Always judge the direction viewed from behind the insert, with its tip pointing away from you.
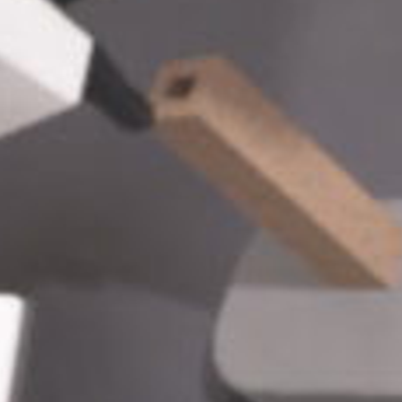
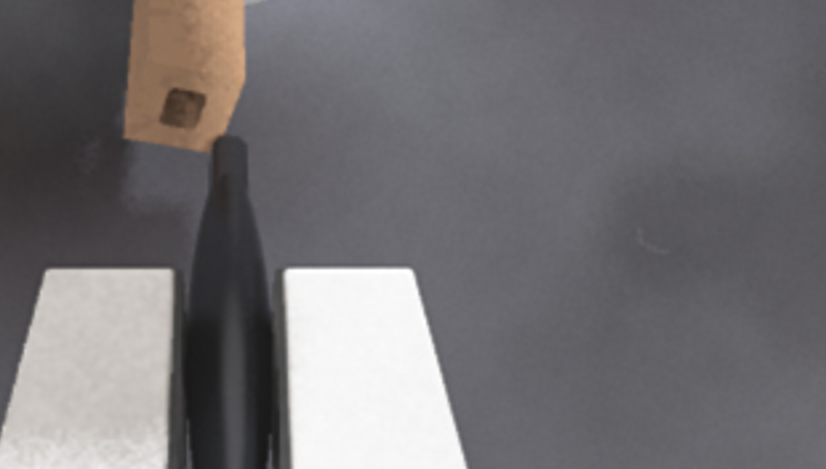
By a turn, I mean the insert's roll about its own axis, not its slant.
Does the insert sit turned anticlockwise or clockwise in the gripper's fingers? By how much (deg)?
9 deg clockwise
